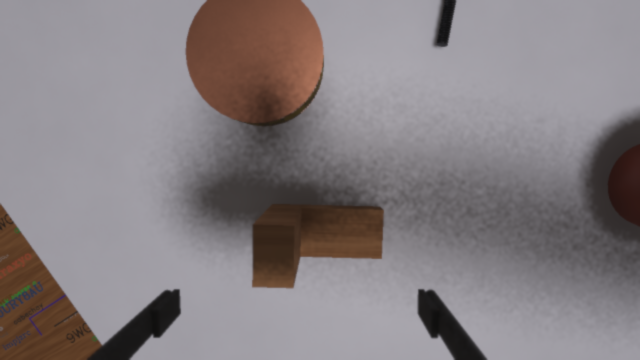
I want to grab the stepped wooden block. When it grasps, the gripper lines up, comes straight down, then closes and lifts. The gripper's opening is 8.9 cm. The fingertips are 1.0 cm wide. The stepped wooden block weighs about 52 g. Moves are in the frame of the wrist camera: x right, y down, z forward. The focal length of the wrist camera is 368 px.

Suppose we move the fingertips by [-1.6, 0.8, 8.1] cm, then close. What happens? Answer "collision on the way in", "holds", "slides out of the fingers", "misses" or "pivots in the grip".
holds

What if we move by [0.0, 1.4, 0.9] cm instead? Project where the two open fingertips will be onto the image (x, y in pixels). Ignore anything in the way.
[189, 327] and [411, 327]

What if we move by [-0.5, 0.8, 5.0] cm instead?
[207, 283] and [380, 283]

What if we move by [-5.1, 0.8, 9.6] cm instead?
[158, 263] and [297, 263]

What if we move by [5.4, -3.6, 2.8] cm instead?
[323, 202] and [521, 201]
